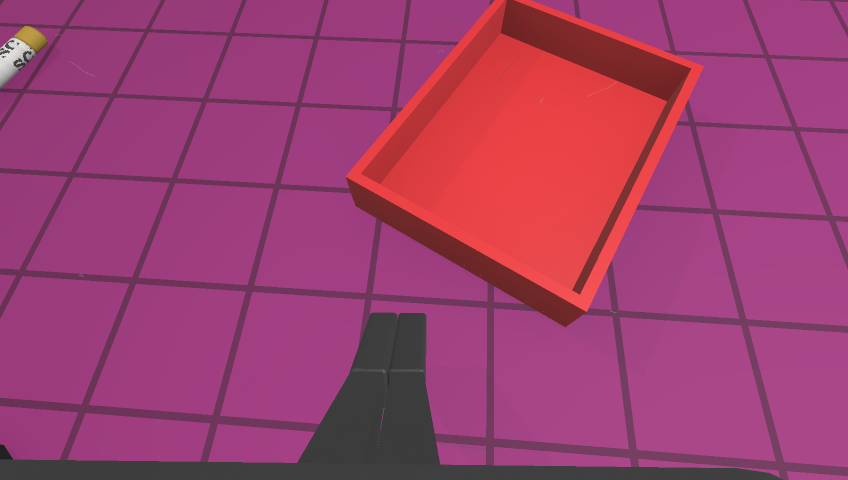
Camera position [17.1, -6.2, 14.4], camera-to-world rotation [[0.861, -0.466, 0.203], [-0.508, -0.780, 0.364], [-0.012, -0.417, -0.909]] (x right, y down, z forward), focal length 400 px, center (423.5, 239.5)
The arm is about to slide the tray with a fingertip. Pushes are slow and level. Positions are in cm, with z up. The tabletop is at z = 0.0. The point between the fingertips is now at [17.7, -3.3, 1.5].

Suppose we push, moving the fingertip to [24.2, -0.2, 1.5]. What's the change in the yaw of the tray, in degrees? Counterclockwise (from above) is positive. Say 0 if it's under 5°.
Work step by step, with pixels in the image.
The push goes from [398, 327] to [506, 171].
In the image, it goes mostly up.
The center of mass is at [527, 142]. Projected to the push's height, it's at [532, 128].
The push's line passes through the center of mass.
Pushing up, through the center of mass, slides it with almost no turn.
Answer: 0

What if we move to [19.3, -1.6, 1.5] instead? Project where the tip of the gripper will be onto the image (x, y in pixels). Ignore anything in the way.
[415, 260]

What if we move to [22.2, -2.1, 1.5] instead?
[493, 233]

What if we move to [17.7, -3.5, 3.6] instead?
[397, 318]

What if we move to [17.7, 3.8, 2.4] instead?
[302, 155]

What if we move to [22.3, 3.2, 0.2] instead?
[419, 151]

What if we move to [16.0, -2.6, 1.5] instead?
[339, 337]
